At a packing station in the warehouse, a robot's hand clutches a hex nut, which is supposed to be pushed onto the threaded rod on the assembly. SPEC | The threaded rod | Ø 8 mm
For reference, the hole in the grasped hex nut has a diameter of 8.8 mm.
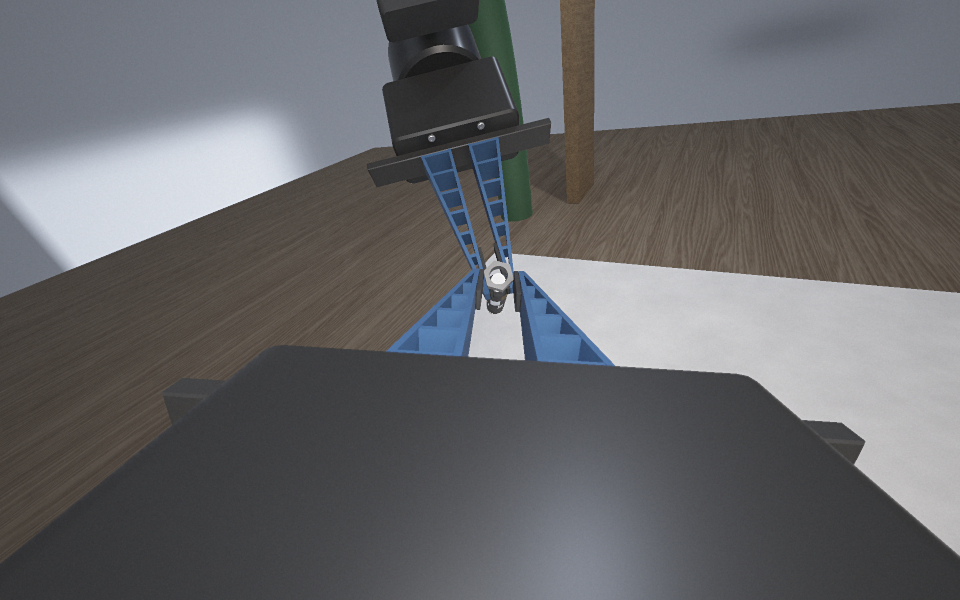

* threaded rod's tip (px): [498, 279]
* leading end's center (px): [498, 277]
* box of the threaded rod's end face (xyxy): [491, 273, 505, 286]
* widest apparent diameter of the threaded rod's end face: 14 px
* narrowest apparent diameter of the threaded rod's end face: 13 px
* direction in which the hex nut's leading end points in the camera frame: [0.04, 0.14, 0.99]
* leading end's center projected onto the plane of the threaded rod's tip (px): [497, 286]
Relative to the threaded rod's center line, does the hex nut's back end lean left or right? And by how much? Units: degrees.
0°
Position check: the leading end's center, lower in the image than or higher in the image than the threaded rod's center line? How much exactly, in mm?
lower, 4.1 mm
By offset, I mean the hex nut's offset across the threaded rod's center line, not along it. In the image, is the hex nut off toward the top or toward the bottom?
Bottom
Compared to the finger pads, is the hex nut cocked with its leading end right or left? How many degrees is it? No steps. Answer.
0°
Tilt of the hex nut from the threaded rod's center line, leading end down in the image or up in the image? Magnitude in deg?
0°
